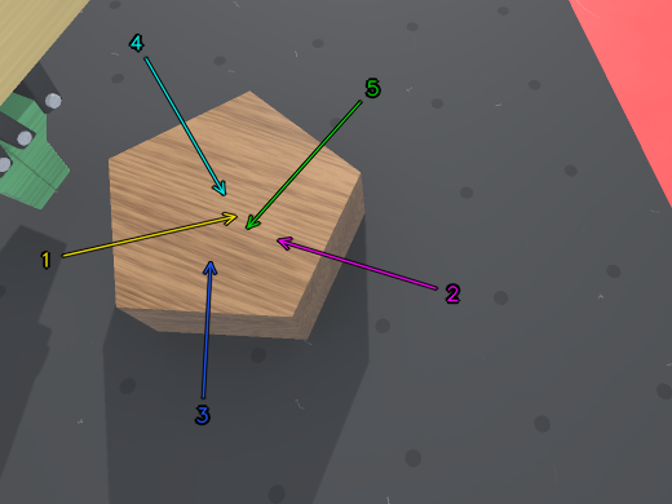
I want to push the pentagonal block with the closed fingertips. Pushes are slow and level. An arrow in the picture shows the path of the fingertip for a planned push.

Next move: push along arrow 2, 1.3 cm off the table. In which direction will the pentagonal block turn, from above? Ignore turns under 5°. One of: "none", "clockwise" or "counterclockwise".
none
